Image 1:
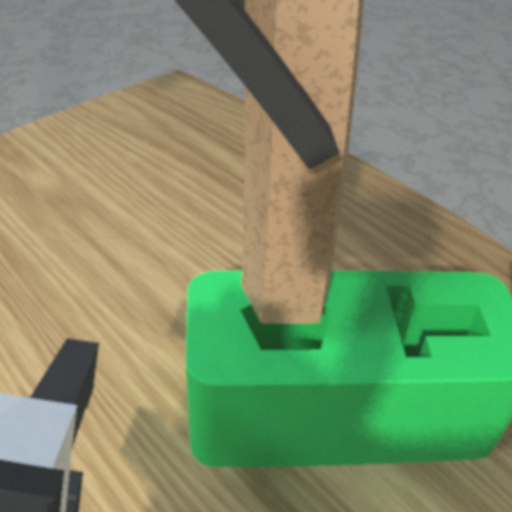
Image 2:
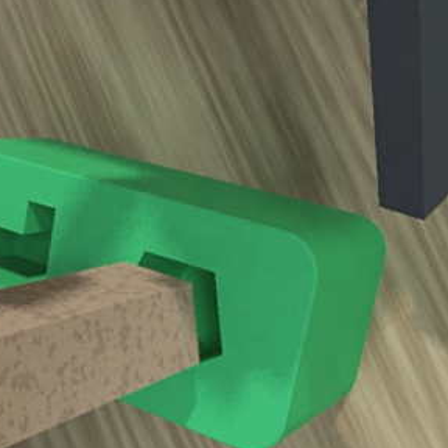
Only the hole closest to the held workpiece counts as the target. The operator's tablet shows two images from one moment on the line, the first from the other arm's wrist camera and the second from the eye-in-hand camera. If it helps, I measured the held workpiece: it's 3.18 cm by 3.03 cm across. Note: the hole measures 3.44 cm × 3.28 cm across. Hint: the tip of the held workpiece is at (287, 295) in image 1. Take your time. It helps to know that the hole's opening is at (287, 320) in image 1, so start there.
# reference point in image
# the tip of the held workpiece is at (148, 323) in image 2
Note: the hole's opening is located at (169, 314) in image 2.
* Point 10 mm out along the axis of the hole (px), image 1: (289, 300)
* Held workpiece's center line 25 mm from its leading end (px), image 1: (292, 239)
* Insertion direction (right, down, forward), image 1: [0.06, 0.67, 0.74]
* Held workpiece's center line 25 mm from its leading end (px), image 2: (92, 342)
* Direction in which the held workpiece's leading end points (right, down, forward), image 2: [0.57, -0.12, 0.81]
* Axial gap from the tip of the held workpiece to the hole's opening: 12.5 mm
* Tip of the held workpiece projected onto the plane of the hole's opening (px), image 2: (172, 315)
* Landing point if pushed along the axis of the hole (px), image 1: (284, 320)

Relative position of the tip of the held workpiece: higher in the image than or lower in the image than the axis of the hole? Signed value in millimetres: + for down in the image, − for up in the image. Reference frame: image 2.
0.5

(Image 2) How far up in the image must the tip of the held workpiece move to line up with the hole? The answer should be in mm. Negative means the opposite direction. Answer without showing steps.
0.5

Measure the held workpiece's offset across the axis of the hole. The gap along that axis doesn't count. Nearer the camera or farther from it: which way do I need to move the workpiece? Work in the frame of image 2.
Farther from it.

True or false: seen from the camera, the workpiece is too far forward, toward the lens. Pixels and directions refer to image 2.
True

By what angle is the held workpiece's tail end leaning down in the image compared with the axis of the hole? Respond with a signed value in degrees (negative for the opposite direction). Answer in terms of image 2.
0

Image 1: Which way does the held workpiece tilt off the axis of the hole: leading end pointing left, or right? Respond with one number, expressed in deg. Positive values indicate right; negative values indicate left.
0
